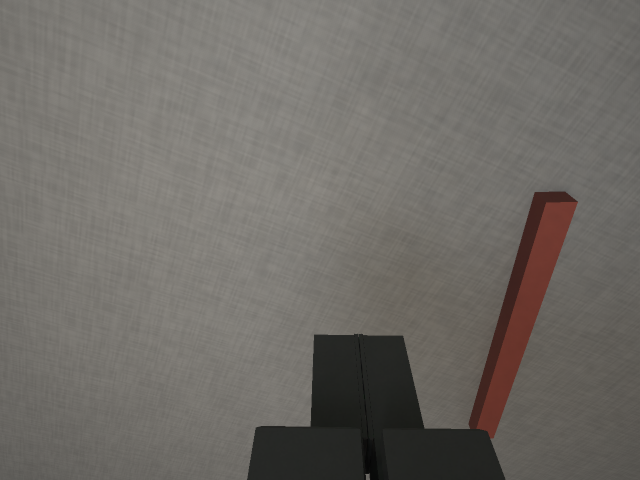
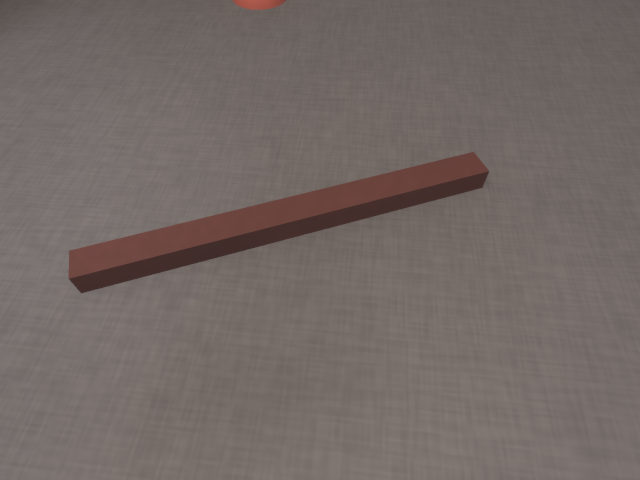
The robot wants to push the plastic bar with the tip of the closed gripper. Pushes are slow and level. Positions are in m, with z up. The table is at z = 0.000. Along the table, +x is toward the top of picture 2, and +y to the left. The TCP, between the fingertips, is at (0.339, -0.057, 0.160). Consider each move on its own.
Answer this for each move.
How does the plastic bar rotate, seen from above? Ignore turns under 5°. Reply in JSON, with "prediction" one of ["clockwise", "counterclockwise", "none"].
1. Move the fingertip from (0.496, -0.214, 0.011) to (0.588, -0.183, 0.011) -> {"prediction": "counterclockwise"}
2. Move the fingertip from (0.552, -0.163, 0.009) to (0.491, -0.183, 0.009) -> {"prediction": "clockwise"}
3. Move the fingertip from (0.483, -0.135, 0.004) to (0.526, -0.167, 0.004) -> {"prediction": "none"}
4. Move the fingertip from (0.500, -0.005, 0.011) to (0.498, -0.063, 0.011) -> {"prediction": "none"}
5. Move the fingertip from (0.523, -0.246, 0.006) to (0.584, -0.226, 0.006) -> {"prediction": "counterclockwise"}
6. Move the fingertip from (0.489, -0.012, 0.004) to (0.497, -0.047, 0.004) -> {"prediction": "none"}
